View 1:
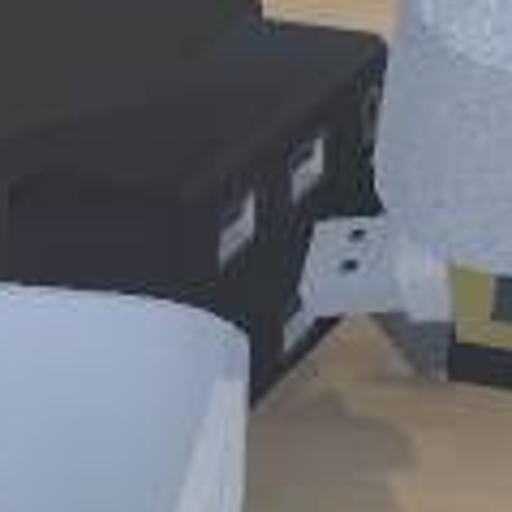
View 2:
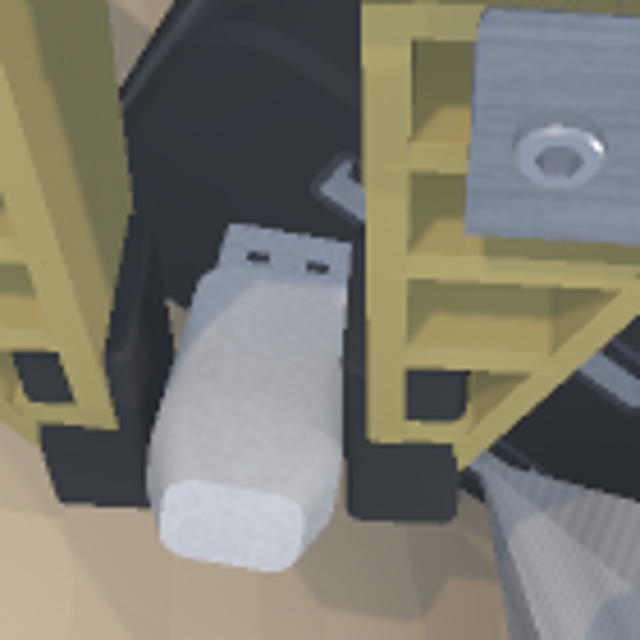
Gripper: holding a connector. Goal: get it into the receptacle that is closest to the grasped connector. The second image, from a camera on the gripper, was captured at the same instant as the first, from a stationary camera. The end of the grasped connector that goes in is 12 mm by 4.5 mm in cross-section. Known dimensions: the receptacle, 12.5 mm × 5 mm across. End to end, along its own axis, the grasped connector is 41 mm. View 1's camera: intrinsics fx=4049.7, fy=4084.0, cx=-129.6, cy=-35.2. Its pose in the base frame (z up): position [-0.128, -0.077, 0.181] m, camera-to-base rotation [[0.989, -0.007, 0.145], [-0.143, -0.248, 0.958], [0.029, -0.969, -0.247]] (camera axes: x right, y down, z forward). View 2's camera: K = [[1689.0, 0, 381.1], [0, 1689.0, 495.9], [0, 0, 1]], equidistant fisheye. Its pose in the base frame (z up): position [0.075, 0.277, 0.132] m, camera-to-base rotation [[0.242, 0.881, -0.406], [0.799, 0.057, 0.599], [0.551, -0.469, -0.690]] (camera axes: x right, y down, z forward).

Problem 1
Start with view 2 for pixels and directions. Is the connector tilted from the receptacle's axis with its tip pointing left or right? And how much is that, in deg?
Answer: left, 5°

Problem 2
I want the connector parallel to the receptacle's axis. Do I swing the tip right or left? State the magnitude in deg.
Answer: right, 5°

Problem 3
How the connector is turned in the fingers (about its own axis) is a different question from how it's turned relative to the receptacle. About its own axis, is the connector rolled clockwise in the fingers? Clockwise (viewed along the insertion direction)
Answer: yes

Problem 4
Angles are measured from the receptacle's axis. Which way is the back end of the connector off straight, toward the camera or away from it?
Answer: Toward the camera, by 13°.

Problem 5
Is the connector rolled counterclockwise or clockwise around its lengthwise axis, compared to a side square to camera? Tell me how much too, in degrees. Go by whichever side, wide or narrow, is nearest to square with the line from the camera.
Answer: counterclockwise, 3°

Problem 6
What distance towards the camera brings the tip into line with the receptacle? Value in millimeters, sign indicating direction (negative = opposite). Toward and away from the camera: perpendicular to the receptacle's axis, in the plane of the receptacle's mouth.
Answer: -0.7

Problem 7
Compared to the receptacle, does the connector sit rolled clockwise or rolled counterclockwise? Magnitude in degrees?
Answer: counterclockwise, 26°

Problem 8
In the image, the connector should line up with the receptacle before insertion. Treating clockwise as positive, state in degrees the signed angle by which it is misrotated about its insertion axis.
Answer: -26°

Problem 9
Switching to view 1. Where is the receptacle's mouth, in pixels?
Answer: (237, 228)

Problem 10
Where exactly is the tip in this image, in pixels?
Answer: (311, 269)

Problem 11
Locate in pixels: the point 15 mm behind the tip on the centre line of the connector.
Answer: (435, 258)

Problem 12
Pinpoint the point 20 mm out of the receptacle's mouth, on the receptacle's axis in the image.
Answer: (399, 253)

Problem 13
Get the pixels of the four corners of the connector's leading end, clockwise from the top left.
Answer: (315, 220), (326, 248), (308, 318), (297, 290)

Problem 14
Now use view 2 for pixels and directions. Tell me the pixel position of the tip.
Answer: (291, 253)

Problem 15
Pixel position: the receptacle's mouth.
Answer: (385, 210)

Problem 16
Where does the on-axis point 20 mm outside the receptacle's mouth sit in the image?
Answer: (336, 346)

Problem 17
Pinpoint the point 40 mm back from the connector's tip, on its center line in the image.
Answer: (232, 522)

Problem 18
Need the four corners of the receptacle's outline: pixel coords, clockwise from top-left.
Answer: (346, 159), (451, 231), (422, 261), (318, 190)

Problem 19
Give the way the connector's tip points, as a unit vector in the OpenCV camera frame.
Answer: [0.06, -0.60, 0.80]

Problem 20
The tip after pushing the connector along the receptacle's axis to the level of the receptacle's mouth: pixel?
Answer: (321, 180)

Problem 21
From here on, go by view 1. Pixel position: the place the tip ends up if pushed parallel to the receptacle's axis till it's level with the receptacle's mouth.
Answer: (218, 254)
